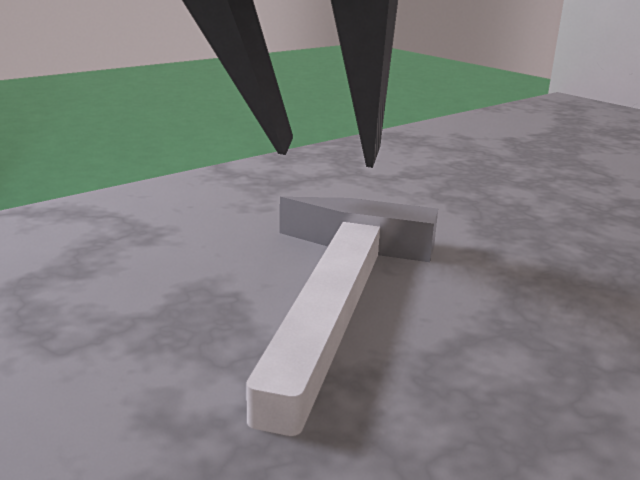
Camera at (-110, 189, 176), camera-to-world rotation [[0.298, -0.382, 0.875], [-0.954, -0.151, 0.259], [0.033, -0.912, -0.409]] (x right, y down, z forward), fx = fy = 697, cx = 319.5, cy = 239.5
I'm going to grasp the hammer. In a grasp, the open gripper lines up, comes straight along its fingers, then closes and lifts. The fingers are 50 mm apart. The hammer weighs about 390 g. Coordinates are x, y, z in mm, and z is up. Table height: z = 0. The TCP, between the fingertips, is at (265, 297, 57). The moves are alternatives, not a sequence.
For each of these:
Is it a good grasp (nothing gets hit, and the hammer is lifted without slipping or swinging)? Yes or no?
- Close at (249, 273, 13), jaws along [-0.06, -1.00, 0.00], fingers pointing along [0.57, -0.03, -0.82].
Yes
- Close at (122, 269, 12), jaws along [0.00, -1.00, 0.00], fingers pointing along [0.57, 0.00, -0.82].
No
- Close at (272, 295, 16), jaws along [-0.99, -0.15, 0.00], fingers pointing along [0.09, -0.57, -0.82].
Yes
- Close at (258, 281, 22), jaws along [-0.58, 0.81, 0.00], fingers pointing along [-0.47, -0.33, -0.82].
No
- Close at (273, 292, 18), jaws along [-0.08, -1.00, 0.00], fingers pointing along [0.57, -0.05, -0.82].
No
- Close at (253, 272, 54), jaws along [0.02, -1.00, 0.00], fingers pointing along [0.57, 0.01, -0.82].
No
